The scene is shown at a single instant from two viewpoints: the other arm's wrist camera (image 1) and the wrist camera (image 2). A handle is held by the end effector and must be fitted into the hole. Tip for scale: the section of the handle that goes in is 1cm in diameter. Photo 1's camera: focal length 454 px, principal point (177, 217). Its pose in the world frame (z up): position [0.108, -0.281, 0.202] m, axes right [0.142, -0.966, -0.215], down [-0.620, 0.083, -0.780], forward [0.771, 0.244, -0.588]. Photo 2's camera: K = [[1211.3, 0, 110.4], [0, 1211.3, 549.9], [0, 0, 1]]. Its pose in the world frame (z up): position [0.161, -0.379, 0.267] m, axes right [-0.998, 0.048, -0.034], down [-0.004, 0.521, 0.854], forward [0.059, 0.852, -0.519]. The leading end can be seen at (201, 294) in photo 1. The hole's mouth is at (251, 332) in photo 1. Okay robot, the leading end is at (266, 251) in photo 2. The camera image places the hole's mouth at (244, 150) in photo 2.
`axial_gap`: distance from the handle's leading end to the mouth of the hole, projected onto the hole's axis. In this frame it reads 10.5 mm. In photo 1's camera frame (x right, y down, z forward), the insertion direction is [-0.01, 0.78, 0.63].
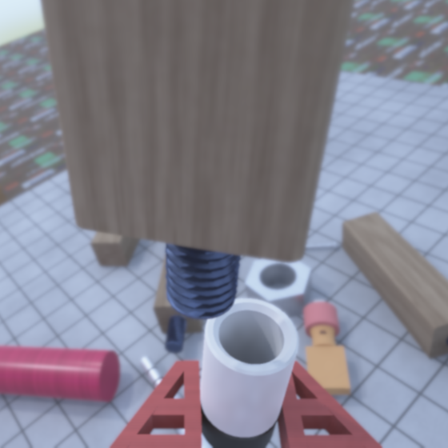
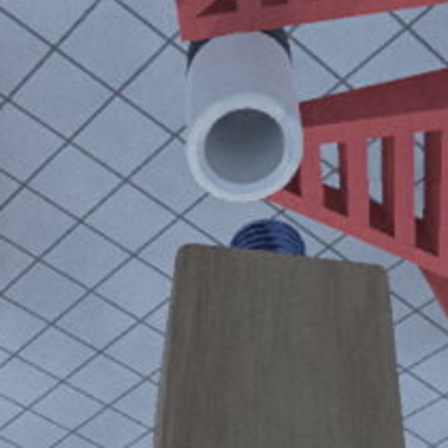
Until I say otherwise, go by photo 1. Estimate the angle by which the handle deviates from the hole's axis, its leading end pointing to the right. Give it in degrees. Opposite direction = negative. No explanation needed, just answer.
1
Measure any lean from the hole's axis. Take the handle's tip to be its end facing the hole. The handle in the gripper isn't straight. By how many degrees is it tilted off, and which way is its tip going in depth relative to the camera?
3°, tip toward the camera
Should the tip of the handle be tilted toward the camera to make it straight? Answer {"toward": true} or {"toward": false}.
{"toward": false}
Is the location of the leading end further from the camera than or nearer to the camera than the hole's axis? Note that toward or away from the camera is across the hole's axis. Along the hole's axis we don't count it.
nearer
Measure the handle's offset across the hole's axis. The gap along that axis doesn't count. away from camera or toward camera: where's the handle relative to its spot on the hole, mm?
toward camera, 3.0 mm
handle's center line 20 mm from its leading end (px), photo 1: (205, 171)
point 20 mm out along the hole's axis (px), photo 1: (268, 237)
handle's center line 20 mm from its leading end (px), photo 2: (266, 348)
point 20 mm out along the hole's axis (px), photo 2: (250, 234)
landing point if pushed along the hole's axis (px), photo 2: (262, 208)
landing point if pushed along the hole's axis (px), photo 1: (198, 339)
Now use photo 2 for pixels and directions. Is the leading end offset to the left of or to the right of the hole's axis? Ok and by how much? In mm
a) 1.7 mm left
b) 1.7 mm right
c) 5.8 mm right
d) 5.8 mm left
b
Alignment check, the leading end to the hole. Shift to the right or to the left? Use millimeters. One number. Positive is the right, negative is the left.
-1.7
